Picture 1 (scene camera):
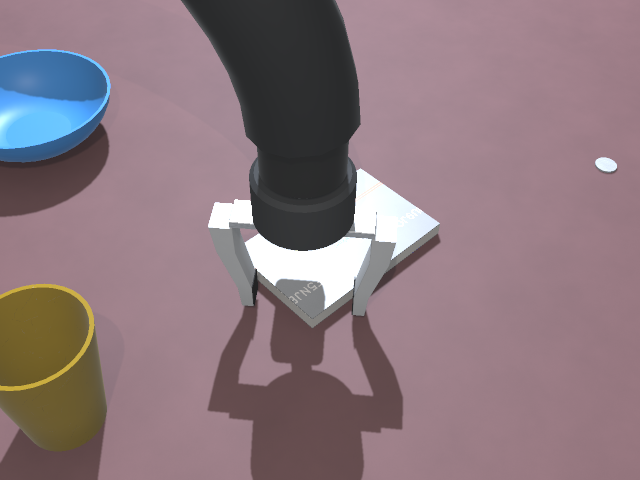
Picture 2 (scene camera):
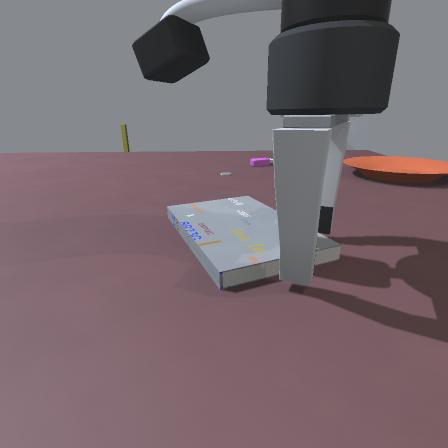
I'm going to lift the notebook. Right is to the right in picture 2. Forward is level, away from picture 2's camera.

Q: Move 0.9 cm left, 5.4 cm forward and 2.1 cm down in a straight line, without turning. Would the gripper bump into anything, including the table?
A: Yes
